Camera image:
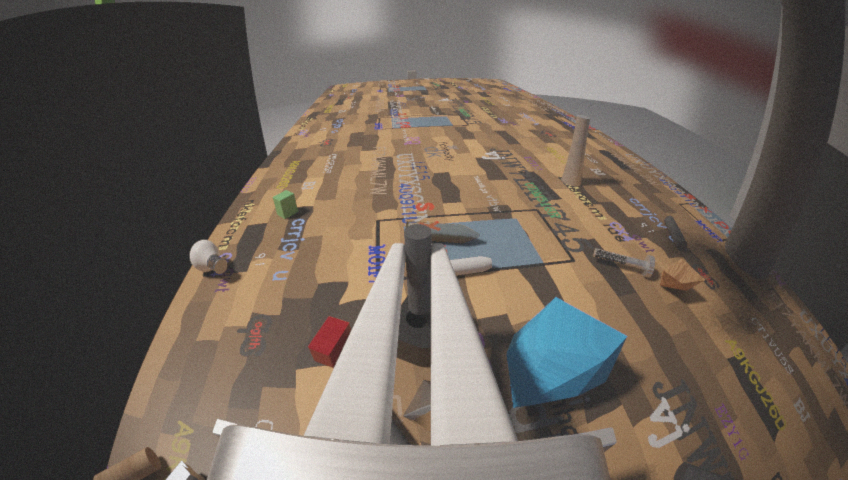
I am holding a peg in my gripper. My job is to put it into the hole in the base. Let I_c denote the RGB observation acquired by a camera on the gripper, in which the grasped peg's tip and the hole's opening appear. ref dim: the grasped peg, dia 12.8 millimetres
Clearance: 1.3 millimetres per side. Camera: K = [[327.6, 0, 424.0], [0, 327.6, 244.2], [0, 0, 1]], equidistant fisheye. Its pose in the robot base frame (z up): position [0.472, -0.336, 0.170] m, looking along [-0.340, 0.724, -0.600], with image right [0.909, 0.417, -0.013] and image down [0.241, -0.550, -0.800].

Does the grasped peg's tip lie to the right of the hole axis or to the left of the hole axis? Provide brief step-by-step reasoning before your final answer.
Bottom at (419, 306), hole at (418, 317)
Gap along the axis ≈ 11.2 mm
Pushed straight in, it lands at (420, 319)
Its miss has a component of 1.6 px right
Scale that way ≈ 1.69 px/mm
Offset = 1.6 / 1.69 = 0.9 mm
Final answer: Right
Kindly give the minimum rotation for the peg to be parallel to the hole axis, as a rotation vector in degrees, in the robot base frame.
[0, 0, 0]
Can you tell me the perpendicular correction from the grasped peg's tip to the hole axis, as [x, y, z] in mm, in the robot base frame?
[-1.3, 0.4, 0.0]
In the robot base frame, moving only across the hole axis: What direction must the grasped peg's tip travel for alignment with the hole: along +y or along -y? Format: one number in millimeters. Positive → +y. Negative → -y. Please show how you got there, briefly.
Move right ≈ -0.9 mm, along [0.89, 0.45, 0.00]
Move to the far side ≈ 0.9 mm, along [-0.45, 0.89, 0.00]
y: -0.9 × 0.45 + 0.9 × 0.89 = 0.4 mm
Final answer: 0.4
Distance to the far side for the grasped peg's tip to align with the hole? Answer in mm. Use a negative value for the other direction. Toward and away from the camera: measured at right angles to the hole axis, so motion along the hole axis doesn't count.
0.9
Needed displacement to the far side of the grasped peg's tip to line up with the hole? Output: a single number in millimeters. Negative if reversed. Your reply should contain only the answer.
0.9
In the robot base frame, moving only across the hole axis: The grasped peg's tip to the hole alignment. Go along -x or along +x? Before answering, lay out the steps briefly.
Move right ≈ -0.9 mm, along [0.89, 0.45, 0.00]
Move to the far side ≈ 0.9 mm, along [-0.45, 0.89, 0.00]
x: -0.9 × 0.89 + 0.9 × -0.45 = -1.2 mm
Final answer: -x
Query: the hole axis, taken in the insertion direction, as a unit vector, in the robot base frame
[0.00, 0.00, -1.00]
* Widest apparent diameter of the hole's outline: 26 px
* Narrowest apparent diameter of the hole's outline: 20 px
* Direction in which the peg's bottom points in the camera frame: [0.01, 0.80, 0.60]
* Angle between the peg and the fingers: 90°
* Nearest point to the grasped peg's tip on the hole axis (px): (418, 305)
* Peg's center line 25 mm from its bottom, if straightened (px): (418, 273)
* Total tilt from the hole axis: 0°
